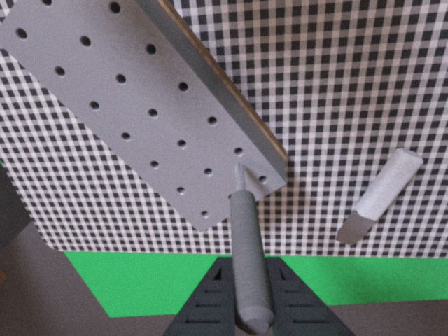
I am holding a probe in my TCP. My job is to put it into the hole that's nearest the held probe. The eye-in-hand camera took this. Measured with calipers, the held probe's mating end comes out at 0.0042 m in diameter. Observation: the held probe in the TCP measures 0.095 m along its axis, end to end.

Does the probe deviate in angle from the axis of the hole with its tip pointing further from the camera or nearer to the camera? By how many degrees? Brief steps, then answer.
If it were straight, the probe would be seen about 30° from end-on
It's seen about 27° from end-on
Its rear end leans 30 - 27 = 3° nearer to the camera, so its tip points further from the camera
Final answer: Further, 3 degrees
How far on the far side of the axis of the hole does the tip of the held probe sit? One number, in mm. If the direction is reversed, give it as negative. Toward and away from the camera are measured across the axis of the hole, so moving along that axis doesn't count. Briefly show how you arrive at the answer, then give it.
Tip at [238, 161], hole at [238, 151]
Gap along the axis ≈ 3.4 mm
Pushed straight in, it lands at [239, 158]
Its miss has a component of 6.5 px further from the camera
Scale that way ≈ 1.6 px/mm
Offset = 6.5 / 1.6 = 4.1 mm
Final answer: 4.1
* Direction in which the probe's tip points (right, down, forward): [0.00, -0.48, 0.88]
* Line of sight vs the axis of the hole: 28 degrees
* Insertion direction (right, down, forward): [0.11, -0.51, 0.85]
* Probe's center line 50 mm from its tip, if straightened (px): [231, 222]
